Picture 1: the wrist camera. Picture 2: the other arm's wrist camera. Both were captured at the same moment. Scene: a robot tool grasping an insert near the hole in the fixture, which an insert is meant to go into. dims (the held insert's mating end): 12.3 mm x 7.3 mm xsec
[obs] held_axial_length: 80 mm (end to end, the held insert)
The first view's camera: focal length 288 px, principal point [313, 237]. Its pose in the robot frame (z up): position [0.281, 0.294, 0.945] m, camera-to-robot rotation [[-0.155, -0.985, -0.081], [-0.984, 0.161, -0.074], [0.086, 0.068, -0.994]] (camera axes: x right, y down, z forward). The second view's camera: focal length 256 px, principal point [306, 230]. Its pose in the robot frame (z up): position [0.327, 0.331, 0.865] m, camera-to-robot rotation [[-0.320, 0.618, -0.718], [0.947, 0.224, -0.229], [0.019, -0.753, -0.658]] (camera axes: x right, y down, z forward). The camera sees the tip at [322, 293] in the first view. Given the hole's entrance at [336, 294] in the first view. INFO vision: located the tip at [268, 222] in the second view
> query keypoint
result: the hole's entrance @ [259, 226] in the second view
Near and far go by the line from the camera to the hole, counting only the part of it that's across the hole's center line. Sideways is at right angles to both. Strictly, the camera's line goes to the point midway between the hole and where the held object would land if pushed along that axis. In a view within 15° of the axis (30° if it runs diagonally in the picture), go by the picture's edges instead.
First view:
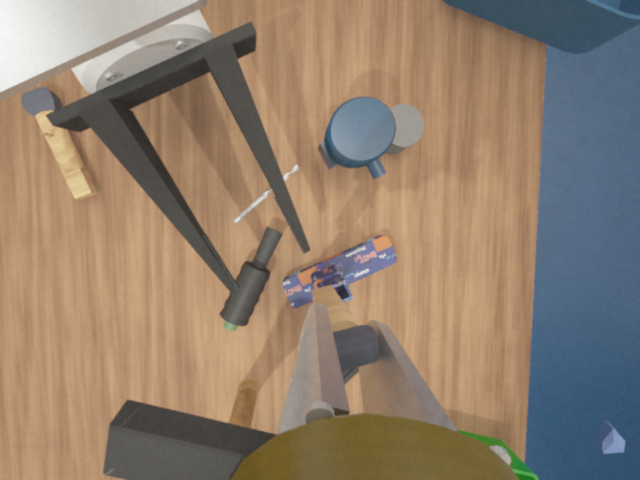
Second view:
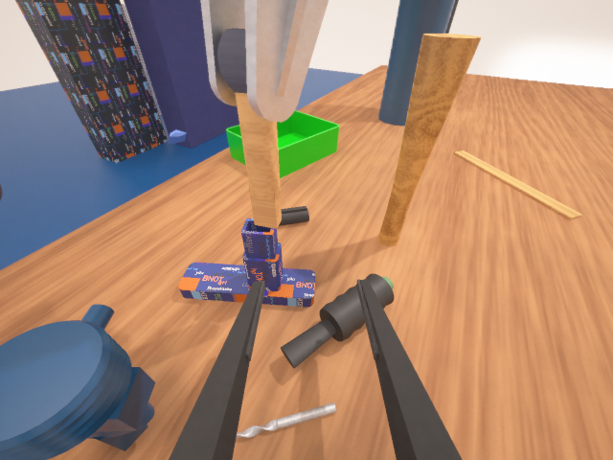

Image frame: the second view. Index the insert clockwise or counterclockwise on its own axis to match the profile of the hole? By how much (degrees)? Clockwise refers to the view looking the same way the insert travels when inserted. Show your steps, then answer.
Across its tip, its midline runs from [257, 220] to [278, 224]
Matched to the hole, that would run from [257, 222] to [279, 223]
So it's rolled about 10° clockwise
=> Counterclockwise, 10°

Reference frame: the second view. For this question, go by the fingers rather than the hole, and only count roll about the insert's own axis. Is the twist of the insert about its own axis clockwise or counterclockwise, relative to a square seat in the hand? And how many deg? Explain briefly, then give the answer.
Across its tip, its midline runs from [257, 220] to [278, 224]
Square in the fingers, that would run from [261, 217] to [275, 228]
So it's rolled about 31° counterclockwise
=> Counterclockwise, 31°

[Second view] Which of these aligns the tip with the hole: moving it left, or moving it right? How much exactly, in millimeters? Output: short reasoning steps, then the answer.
Tip at [268, 222], hole at [259, 226]
Gap along the axis ≈ 9.2 mm
Pushed straight in, it lands at [269, 235]
Its miss has a component of 9.4 px right
Scale that way ≈ 1.82 px/mm
Offset = 9.4 / 1.82 = 5.2 mm
=> Left, 5.2 mm

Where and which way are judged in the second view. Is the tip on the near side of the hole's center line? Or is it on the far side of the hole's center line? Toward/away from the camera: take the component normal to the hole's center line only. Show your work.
The second view: tip at [268, 222], hole at [259, 226]
The first view: tip at [322, 293], hole at [336, 294]
Let g be the gap along the axis, d the offset away from the second view's camera, and s the offset to the right in the second view
s ≈ 5.2 mm
In the second view it looks 1.3 mm out along the axis: 0.77 g + 0.64 d - 0.01 s = 1.3
In the first view it looks -4.9 mm out along the axis: 0.31 g + 0.94 d + 0.13 s = -4.9
Solving: g = 9.2 mm, d = -9.0 mm
=> Near side
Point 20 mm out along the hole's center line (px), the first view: [342, 304]
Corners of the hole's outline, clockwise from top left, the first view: [323, 293], [343, 283], [349, 296], [329, 306]
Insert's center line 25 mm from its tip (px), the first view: [328, 306]
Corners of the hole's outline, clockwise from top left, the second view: [248, 220], [272, 222], [269, 232], [244, 230]
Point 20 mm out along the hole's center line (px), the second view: [255, 196]
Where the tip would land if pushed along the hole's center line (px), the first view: [321, 289]

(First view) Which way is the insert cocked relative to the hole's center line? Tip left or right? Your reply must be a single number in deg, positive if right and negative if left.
0
